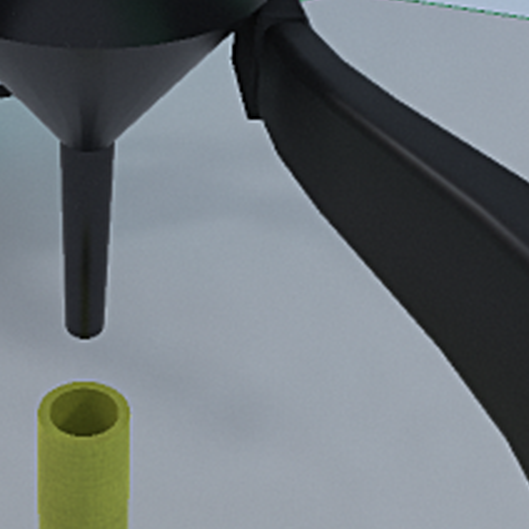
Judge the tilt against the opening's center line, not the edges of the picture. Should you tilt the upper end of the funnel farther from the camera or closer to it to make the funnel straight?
farther
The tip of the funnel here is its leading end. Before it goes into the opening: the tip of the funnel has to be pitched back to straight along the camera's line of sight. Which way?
Toward the lens
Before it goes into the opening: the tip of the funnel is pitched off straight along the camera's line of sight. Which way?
Away from the lens
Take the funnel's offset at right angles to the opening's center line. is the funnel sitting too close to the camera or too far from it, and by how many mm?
too far from the camera, 21.8 mm
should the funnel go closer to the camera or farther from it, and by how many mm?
closer to the camera, 21.8 mm
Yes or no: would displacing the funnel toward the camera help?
Yes
